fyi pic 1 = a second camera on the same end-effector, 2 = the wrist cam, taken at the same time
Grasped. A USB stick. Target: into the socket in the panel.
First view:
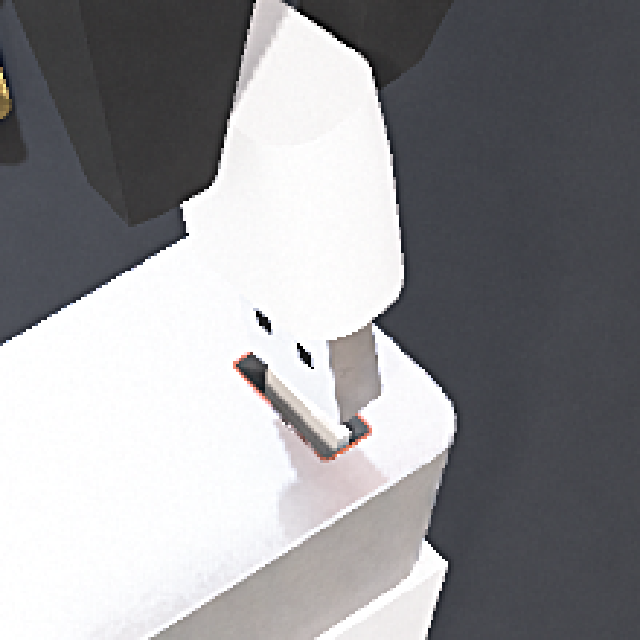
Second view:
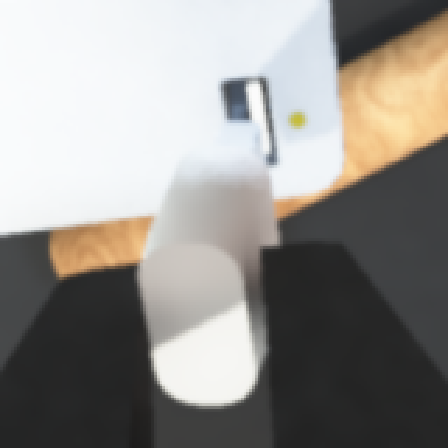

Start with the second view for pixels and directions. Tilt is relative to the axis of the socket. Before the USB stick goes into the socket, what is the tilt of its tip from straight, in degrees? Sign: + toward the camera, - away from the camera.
-10°

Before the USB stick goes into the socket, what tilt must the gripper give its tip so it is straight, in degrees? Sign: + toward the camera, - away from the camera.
+10°

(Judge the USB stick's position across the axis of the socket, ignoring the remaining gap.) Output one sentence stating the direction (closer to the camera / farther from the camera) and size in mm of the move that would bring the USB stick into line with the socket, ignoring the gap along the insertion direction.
Move it 2 mm closer to the camera.

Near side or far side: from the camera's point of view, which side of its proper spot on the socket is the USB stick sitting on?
Far side

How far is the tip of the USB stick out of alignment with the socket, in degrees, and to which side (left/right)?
11 degrees, right

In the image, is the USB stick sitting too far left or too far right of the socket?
Left

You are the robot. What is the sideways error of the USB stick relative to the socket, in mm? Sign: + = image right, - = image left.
-1 mm

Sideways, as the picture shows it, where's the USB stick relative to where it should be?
Too far left
